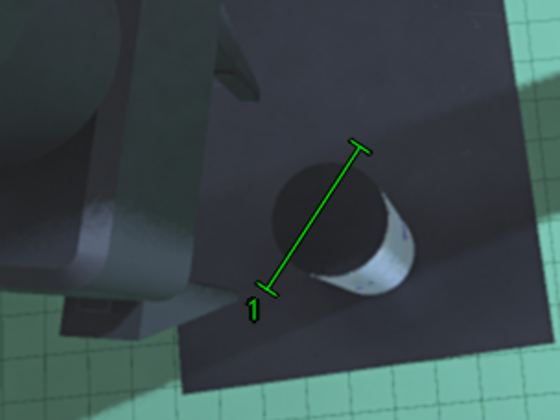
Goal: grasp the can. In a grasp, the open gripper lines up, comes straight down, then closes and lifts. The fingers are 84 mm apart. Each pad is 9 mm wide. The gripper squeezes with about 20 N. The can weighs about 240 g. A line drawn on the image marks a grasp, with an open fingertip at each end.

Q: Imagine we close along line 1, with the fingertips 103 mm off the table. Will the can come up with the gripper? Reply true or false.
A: true
